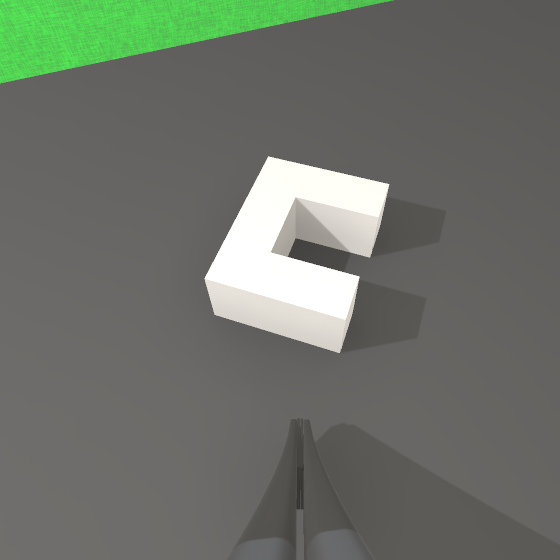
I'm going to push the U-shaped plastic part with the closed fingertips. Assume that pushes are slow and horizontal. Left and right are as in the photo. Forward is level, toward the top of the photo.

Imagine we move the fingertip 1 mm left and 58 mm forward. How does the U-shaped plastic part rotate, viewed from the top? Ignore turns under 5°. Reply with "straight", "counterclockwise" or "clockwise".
straight

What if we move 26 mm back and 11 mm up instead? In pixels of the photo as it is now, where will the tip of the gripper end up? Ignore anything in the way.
[301, 505]

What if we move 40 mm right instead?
[405, 436]
